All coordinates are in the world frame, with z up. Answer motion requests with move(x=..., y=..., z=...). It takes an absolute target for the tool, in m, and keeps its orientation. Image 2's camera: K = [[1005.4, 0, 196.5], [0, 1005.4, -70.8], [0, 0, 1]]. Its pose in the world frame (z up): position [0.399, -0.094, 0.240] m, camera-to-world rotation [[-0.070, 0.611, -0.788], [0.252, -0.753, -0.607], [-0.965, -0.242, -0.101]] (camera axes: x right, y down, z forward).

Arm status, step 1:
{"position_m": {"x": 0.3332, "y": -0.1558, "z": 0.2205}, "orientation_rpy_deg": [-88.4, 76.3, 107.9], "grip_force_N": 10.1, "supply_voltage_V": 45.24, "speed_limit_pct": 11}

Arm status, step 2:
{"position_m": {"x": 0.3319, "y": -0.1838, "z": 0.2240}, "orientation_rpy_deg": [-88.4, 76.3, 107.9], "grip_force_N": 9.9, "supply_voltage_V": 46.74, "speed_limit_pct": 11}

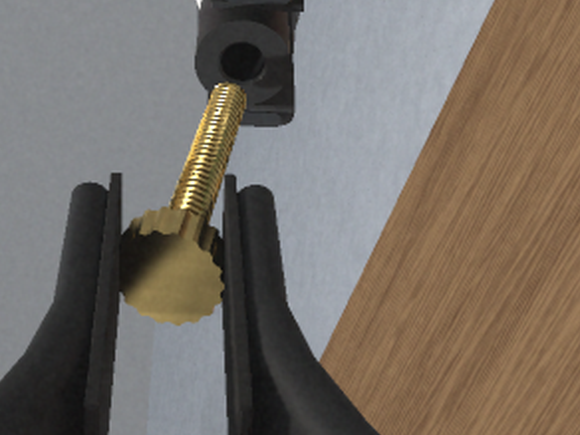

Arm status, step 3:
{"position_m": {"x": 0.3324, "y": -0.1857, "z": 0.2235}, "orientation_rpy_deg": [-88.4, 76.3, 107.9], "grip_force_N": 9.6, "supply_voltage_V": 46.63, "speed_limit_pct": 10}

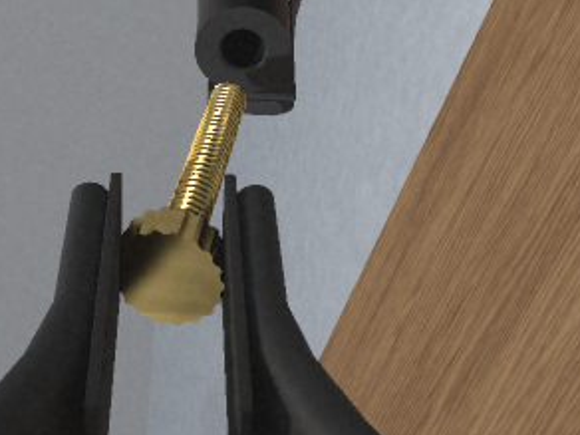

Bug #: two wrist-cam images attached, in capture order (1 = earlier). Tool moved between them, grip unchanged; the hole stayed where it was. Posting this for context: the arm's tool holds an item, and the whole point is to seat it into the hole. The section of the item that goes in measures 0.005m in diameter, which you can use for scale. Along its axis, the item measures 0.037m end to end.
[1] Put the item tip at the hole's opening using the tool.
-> move(x=0.3262, y=-0.1826, z=0.2227)
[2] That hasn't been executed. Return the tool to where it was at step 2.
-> move(x=0.3319, y=-0.1838, z=0.2240)
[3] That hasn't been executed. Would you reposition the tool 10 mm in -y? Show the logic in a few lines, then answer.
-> Now at {"x": 0.3324, "y": -0.1857, "z": 0.2235}
Move by {"x": 0.0000, "y": -0.0100, "z": 0.0000}
x: 0.3324 + 0.0000 = 0.3324
y: -0.1857 - 0.0100 = -0.1957
z: 0.2235 + 0.0000 = 0.2235
So: move(x=0.3324, y=-0.1957, z=0.2235)
